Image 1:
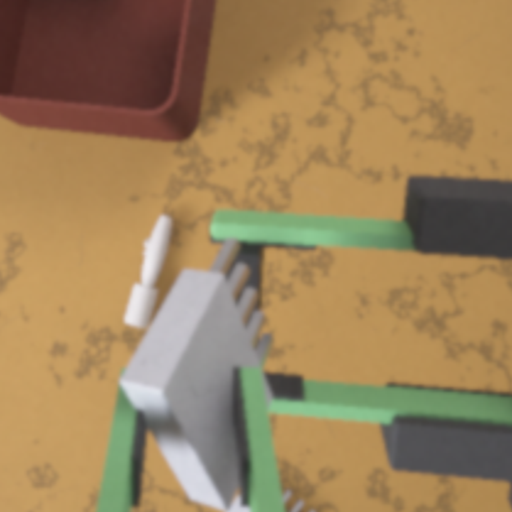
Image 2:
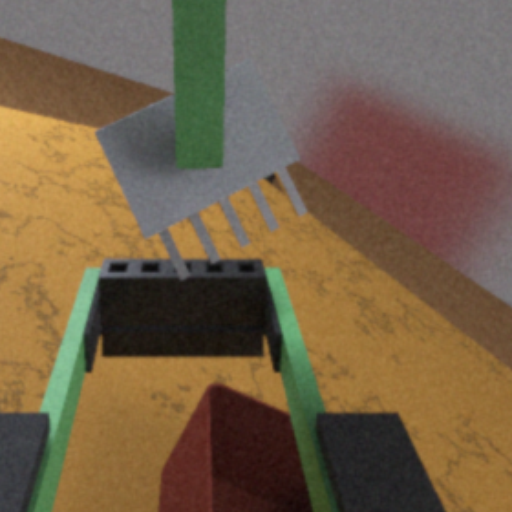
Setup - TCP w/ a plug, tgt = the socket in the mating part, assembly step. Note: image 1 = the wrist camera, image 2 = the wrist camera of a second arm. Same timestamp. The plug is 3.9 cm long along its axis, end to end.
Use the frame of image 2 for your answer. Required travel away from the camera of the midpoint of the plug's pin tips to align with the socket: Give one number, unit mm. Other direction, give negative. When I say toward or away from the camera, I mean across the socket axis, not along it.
2.6
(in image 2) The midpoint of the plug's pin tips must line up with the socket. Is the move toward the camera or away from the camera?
away
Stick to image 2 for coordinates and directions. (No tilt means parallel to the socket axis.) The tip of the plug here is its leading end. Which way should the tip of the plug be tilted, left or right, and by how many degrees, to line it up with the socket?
Left, 27 degrees
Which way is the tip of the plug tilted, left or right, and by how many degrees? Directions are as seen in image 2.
Right, 27 degrees
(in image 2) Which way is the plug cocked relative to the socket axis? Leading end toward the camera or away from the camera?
toward
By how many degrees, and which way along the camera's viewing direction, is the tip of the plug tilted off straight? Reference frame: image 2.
15° toward the camera
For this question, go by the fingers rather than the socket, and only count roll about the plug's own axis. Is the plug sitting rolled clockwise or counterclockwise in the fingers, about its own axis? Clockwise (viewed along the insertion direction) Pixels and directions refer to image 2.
counterclockwise
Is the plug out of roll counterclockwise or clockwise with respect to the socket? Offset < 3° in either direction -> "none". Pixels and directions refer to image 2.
counterclockwise
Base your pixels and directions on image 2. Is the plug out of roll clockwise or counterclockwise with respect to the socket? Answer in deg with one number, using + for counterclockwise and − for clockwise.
12
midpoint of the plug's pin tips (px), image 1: [252, 291]
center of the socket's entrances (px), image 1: [237, 330]
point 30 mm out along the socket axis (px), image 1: [221, 405]
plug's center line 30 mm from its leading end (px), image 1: [198, 407]
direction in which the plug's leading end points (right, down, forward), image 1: [0.41, -0.62, 0.67]
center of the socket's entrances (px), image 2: [182, 267]
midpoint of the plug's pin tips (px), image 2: [244, 244]
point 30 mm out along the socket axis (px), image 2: [182, 151]
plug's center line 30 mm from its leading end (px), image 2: [189, 131]
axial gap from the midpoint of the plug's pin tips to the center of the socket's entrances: 8.0 mm
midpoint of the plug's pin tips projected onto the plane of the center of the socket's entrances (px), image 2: [243, 274]
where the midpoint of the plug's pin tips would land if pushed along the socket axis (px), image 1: [255, 276]
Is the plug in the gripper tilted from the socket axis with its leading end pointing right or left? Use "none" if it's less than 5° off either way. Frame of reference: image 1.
right
